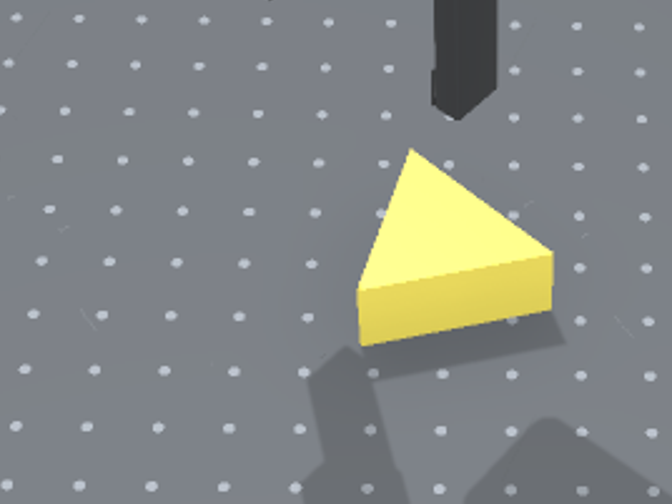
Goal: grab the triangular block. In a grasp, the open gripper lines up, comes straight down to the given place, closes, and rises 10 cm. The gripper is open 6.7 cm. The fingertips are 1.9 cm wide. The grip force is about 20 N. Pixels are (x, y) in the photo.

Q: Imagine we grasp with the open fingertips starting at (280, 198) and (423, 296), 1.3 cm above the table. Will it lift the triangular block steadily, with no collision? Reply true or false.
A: false
